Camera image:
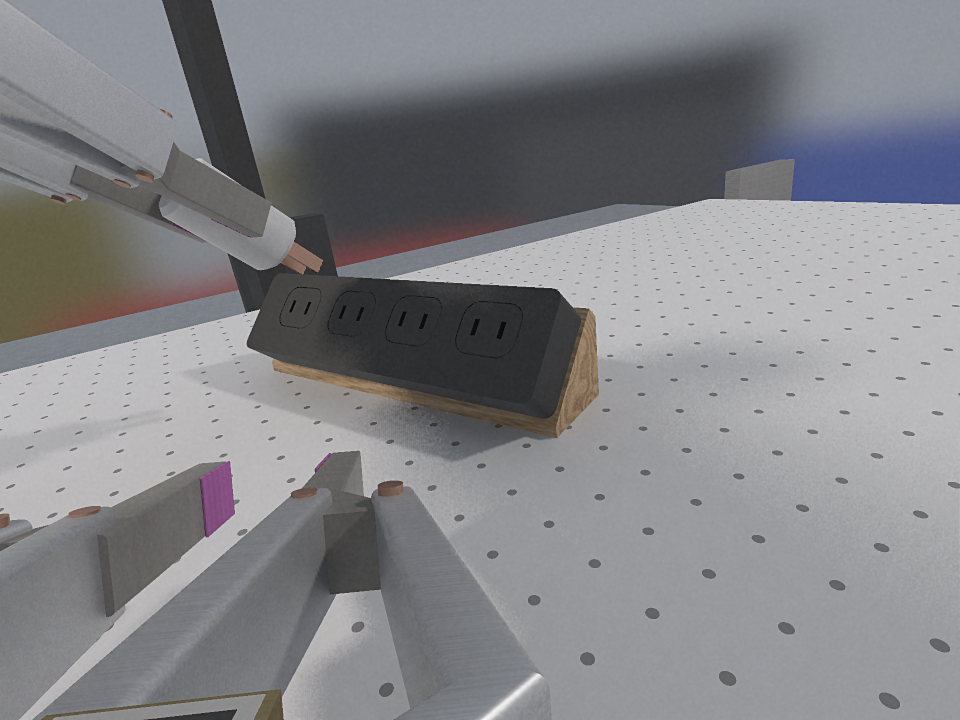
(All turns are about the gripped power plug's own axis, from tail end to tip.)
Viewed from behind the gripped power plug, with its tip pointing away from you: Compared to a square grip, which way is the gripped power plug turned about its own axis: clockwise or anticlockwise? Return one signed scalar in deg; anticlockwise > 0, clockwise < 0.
-1

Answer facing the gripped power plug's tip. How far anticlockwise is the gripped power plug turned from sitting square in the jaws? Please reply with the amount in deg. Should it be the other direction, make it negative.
1
